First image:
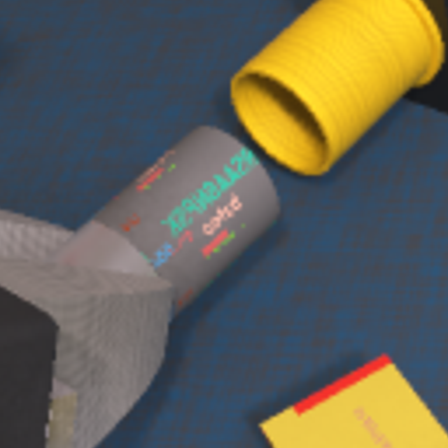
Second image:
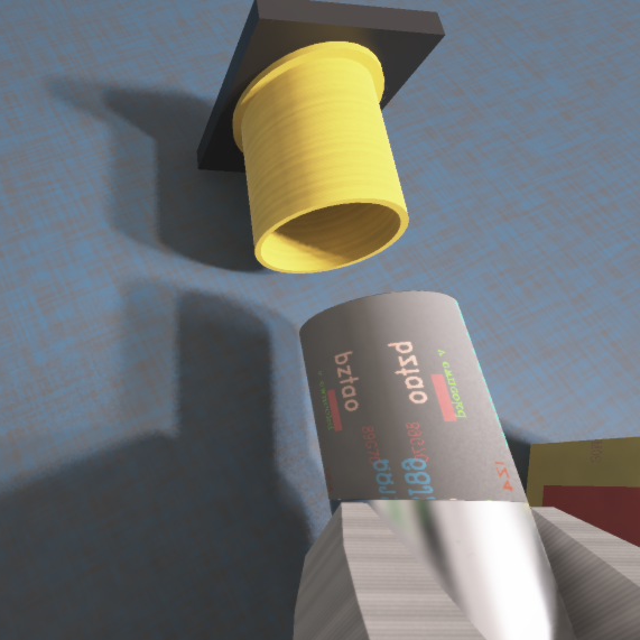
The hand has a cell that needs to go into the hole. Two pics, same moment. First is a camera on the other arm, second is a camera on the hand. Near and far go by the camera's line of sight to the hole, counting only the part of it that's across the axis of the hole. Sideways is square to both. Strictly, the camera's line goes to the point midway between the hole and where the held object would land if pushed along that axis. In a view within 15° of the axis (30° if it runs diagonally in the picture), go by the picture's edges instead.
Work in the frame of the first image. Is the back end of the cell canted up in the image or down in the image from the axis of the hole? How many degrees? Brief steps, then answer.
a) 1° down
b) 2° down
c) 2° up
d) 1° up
Leading end at (233, 176)
30 mm back along its center line: (134, 266)
If it were straight, that would be at (137, 272)
The difference has a component of 6.6 px up in the image
At about 5.01 px/mm, that's 6.6 / 5.01 = 1.3 mm
Its back end leans asin(1.3 / 30) = 2° that way, so its leading end points down in the image
Answer: c
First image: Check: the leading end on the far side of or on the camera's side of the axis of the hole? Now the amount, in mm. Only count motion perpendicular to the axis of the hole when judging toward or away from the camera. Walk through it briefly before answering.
The first image: leading end at (233, 176), hole at (280, 123)
The second image: leading end at (371, 321), hole at (326, 241)
Let g be the gap along the axis, d the offset away from the first image's camera, and s the offset downward in the first image
s ≈ 1.3 mm
In the first image it looks 14.7 mm out along the axis: 0.88 g + 0.47 d = 14.7
In the second image it looks 5.2 mm across the axis (right is positive): -0.98 d + 0.17 s = 5.2
Solving: g = 19.4 mm, d = -5.1 mm
Answer: 5.1 mm to the camera's side
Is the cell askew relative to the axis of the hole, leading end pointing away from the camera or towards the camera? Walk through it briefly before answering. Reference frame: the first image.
Leading end at (233, 176)
30 mm back along its center line: (134, 266)
If it were straight, that would be at (137, 272)
The difference has a component of 2.2 px towards the camera
At about 1.73 px/mm, that's 2.2 / 1.73 = 1.3 mm
Its back end leans asin(1.3 / 30) = 2° that way, so its leading end points away from the camera
Answer: away
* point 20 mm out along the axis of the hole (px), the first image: (220, 181)
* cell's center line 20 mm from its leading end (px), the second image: (398, 424)
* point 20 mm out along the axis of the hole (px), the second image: (341, 328)
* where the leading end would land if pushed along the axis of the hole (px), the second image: (354, 235)
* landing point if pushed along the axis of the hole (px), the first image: (292, 119)
